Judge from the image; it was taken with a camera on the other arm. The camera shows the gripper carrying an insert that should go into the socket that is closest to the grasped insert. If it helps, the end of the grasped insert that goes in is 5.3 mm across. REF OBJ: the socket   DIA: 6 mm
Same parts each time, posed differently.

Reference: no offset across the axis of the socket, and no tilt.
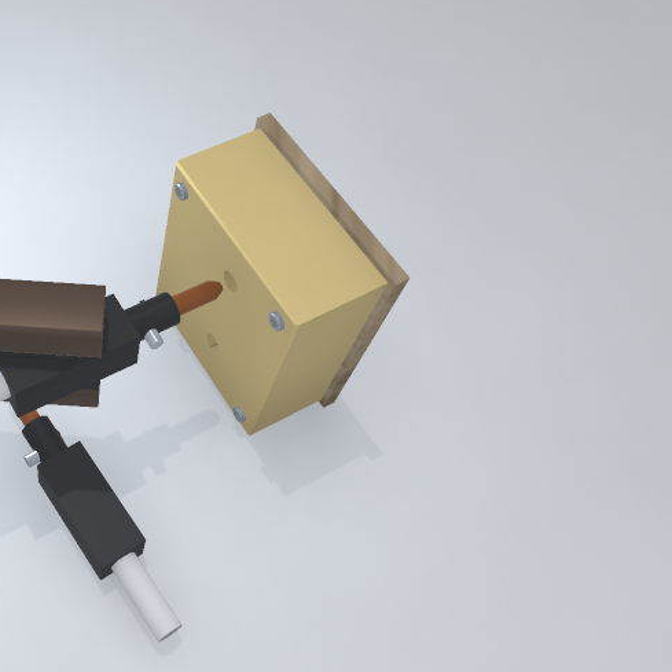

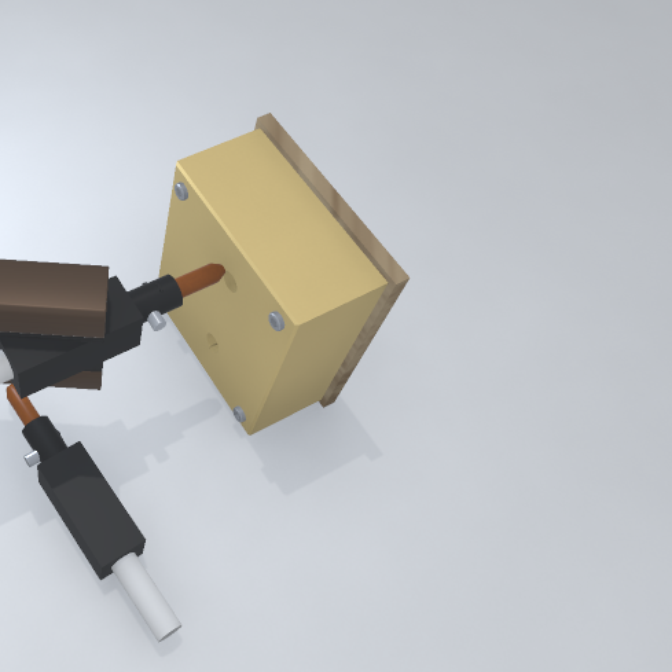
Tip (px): [222, 269]
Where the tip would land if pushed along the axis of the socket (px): [224, 268]
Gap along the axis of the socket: 0.6 mm

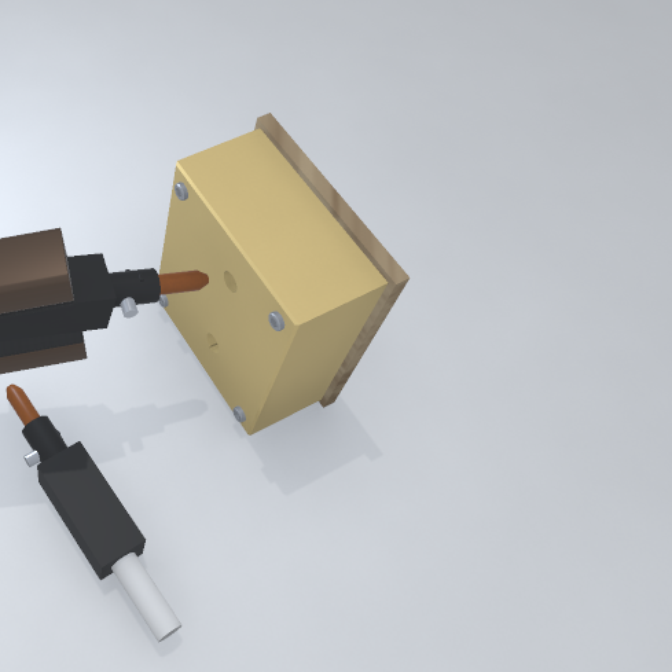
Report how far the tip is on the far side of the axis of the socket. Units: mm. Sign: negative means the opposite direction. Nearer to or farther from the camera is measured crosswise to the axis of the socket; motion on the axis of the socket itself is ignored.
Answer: +2.4
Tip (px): [206, 279]
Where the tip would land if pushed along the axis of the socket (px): [221, 272]
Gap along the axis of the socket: 4.6 mm

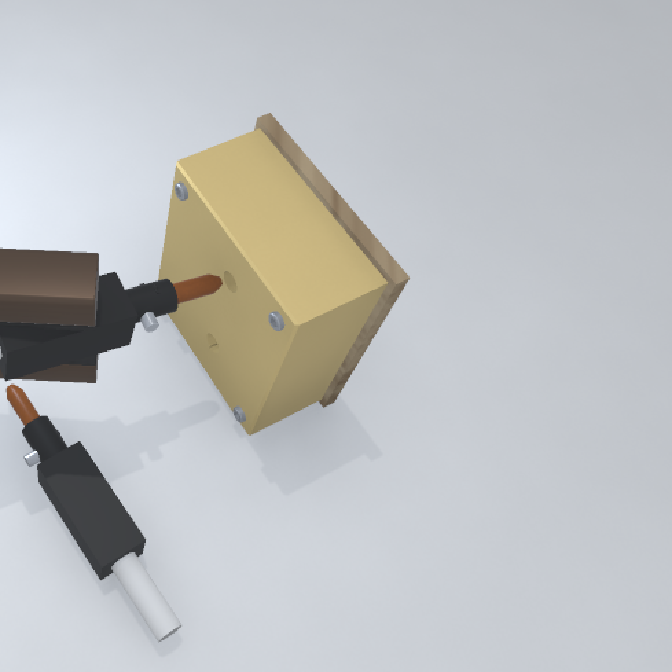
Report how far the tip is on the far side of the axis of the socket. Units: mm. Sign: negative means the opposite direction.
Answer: +2.2
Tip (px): [219, 281]
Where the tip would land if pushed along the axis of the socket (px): [225, 279]
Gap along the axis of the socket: 1.6 mm

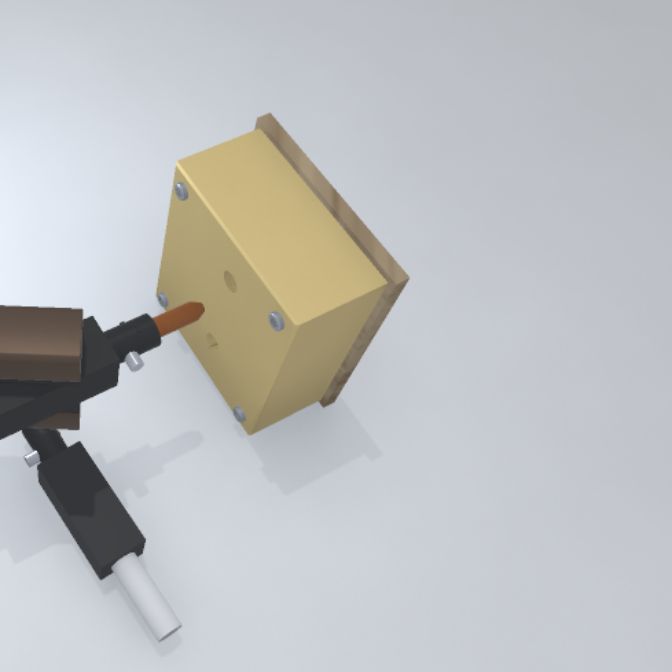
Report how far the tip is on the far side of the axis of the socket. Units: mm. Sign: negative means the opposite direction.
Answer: -1.3
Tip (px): [202, 307]
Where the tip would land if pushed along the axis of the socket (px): [236, 291]
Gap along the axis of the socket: 10.4 mm

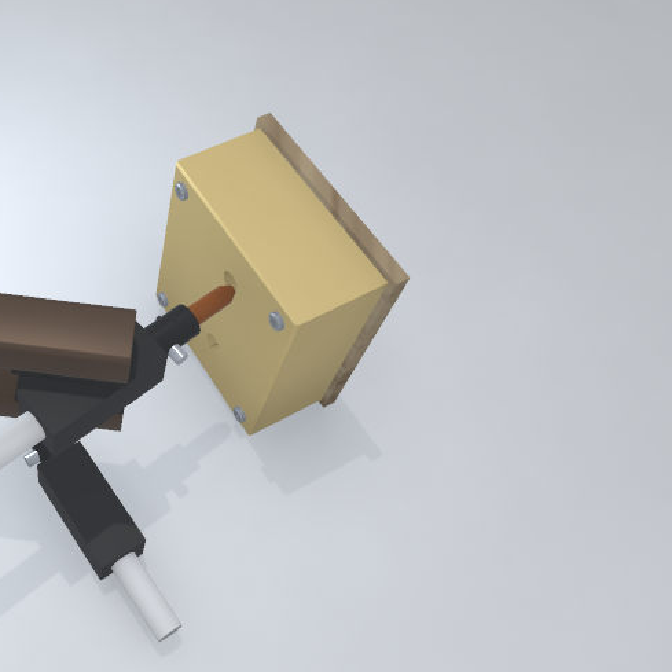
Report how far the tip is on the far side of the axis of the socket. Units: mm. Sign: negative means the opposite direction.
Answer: -4.0
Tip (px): [231, 289]
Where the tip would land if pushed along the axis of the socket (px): [239, 286]
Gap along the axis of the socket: 2.3 mm

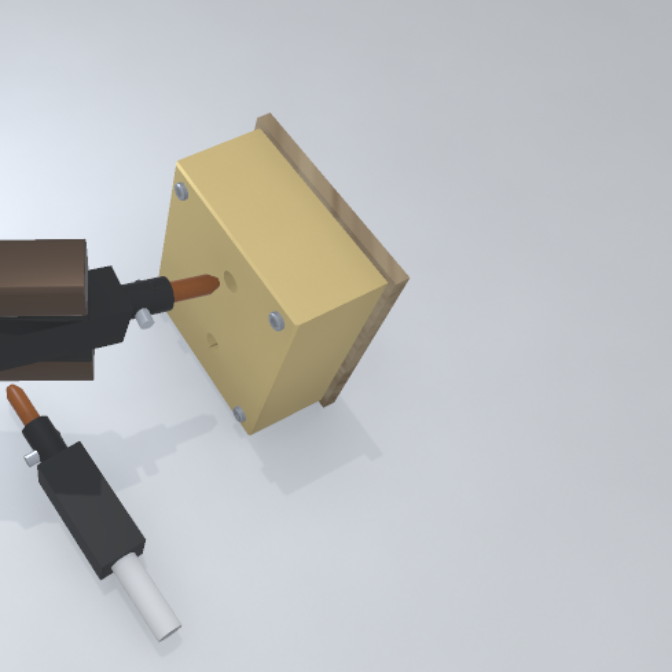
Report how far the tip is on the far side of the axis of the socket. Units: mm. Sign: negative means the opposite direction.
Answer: -2.8
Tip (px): [217, 282]
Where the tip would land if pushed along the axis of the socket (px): [232, 275]
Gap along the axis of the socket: 4.6 mm

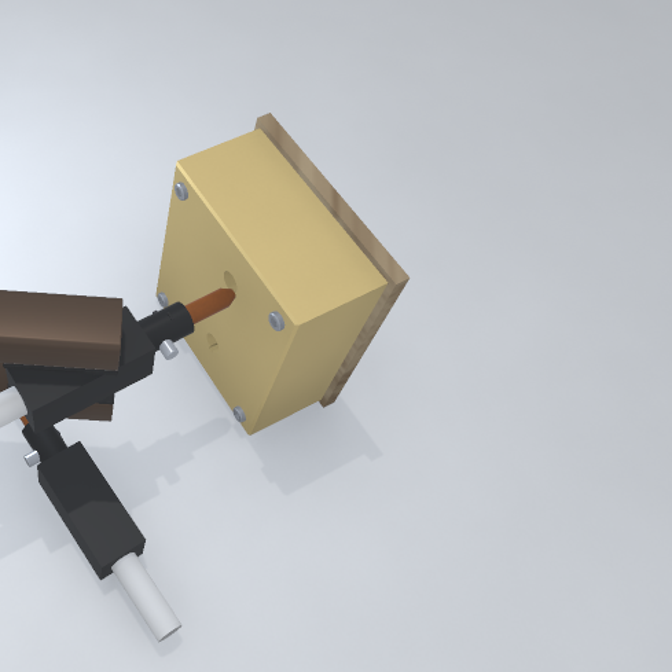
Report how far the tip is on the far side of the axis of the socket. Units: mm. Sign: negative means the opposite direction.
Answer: -1.6
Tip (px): [232, 293]
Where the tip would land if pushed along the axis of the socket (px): [237, 291]
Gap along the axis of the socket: 1.4 mm
